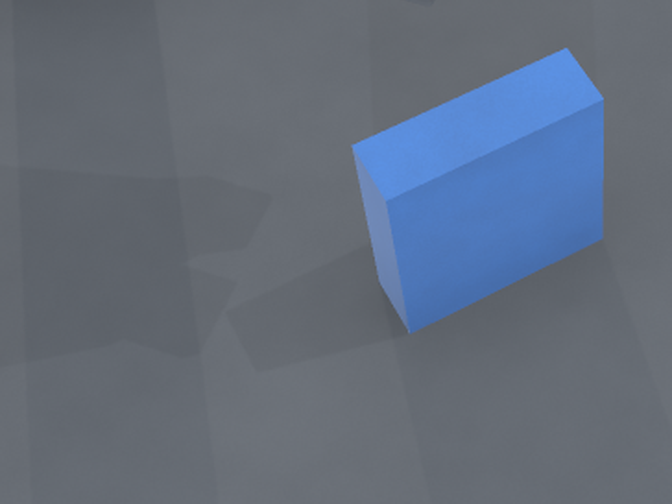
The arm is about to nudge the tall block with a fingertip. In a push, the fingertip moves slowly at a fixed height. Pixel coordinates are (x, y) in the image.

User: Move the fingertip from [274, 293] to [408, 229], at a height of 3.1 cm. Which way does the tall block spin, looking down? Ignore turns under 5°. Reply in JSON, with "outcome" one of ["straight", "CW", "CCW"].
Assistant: {"outcome": "straight"}
